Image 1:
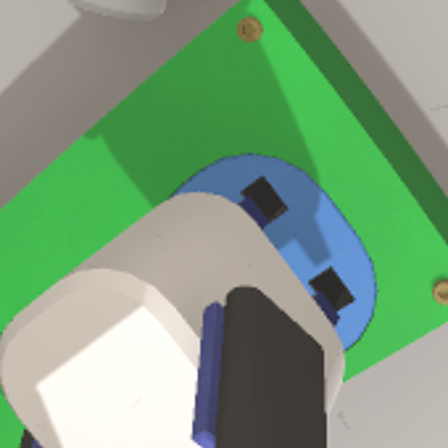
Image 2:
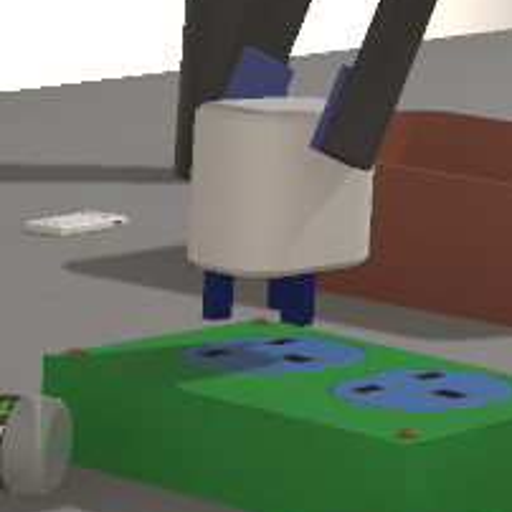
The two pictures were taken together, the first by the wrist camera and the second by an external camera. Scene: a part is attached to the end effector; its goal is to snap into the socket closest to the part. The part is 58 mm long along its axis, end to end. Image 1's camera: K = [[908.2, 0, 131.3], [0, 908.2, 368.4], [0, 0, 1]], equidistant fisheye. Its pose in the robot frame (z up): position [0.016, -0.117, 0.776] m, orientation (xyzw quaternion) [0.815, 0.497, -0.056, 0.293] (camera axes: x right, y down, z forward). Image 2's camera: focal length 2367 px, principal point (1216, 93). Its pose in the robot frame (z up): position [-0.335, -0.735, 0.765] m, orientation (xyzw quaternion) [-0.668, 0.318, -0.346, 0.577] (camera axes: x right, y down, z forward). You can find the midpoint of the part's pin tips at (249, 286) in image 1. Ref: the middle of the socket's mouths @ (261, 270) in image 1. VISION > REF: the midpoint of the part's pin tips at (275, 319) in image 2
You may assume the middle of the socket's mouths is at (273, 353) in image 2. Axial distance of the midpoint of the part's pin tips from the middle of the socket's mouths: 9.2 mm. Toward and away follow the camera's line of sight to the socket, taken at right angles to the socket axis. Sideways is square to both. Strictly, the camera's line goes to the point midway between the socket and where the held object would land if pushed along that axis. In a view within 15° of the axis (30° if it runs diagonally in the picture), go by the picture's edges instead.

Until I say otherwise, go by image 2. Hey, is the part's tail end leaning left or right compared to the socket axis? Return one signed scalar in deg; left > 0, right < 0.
-0.1
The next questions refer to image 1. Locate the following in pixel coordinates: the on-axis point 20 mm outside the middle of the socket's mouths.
(232, 307)
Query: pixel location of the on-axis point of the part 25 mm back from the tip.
(208, 338)
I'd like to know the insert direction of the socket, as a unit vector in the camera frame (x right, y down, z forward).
[0.38, -0.42, 0.82]
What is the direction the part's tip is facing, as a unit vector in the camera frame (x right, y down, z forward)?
[0.38, -0.42, 0.82]
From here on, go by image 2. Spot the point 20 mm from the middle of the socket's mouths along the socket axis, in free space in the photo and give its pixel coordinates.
(277, 279)
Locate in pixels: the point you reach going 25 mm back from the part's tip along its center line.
(281, 227)
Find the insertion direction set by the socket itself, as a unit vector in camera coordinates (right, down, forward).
[-0.09, 0.99, 0.09]
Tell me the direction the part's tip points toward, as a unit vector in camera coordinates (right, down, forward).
[-0.10, 0.99, 0.09]
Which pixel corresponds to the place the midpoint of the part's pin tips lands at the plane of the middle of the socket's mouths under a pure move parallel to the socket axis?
(273, 353)
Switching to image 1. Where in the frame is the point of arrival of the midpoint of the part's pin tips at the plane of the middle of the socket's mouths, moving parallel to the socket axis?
(261, 271)
